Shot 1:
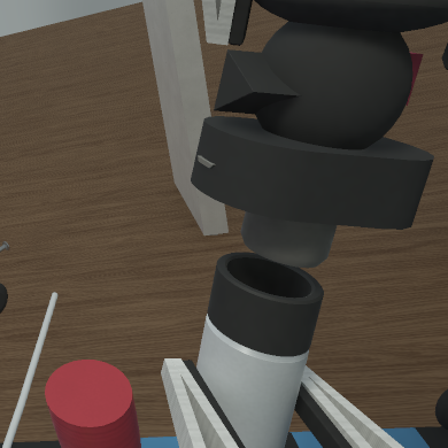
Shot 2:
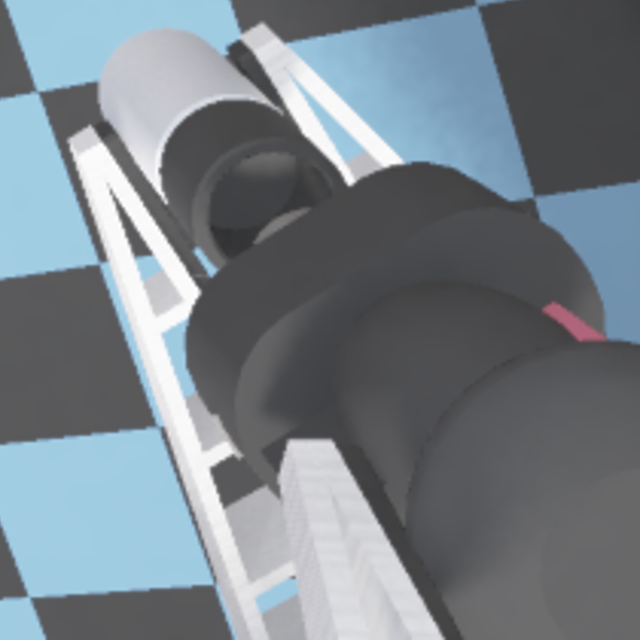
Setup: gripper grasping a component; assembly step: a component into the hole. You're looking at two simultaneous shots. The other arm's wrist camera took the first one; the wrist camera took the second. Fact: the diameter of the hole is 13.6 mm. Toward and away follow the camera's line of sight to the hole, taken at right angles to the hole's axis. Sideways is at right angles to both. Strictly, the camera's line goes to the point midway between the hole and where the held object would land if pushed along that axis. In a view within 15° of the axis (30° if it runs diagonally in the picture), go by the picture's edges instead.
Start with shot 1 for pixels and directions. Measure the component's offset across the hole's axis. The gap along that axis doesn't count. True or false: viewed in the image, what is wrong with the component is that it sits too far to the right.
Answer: True

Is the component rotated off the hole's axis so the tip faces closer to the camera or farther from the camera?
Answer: Closer

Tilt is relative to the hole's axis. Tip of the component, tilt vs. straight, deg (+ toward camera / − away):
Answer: 4°

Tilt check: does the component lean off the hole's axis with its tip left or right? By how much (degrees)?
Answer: Left, 2°

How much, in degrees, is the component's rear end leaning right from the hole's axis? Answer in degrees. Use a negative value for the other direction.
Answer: 2

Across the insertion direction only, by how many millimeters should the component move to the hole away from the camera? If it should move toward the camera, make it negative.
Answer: +2 mm

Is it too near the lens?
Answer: Yes

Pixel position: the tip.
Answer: x=280, y=251

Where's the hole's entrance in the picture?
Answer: x=268, y=274

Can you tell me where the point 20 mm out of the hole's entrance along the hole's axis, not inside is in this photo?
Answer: x=290, y=177

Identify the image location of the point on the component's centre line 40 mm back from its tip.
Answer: x=340, y=32

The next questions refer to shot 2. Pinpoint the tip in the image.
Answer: x=304, y=264

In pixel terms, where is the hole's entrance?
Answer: x=273, y=214

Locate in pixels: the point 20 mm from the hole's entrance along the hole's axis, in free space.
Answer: x=359, y=311

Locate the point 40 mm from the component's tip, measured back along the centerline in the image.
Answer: x=548, y=484

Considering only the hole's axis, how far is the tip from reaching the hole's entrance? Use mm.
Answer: 6 mm

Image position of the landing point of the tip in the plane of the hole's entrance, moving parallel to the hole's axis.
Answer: x=279, y=235

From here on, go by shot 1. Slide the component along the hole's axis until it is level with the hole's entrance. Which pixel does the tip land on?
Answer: x=273, y=281

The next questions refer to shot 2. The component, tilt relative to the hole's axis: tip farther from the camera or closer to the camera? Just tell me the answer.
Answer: Farther

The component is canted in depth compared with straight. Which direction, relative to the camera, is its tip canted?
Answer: Away from the camera

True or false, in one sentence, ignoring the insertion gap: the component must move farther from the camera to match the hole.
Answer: False, it must not move farther from the camera.
